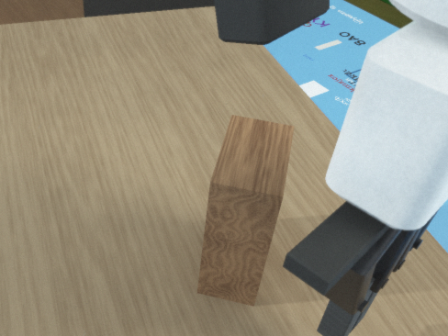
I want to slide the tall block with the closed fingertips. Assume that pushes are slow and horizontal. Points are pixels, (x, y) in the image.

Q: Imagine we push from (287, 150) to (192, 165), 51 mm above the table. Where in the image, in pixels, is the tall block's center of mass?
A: (243, 213)

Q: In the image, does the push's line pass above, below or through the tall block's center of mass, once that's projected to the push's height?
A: Above it

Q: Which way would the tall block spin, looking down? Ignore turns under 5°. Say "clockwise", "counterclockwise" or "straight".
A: counterclockwise
